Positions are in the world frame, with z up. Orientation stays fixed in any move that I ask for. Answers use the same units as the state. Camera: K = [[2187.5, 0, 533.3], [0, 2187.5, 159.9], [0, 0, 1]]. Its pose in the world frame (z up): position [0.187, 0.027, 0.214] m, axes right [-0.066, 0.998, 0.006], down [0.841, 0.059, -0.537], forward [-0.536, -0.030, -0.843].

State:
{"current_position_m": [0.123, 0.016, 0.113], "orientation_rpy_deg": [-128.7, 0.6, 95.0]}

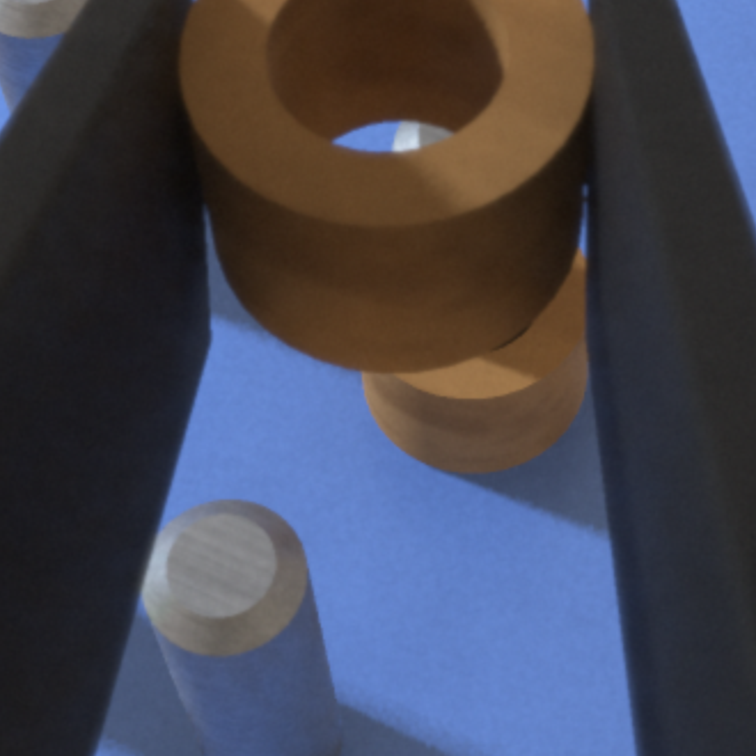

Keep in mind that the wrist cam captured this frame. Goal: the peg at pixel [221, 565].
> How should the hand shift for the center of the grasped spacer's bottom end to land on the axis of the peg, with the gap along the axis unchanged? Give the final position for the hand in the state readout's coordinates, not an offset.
[0.130, 0.003, 0.113]
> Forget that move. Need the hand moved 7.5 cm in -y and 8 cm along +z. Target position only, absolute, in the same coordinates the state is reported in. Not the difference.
[0.123, -0.059, 0.193]
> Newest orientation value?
[-128.7, 0.6, 95.0]
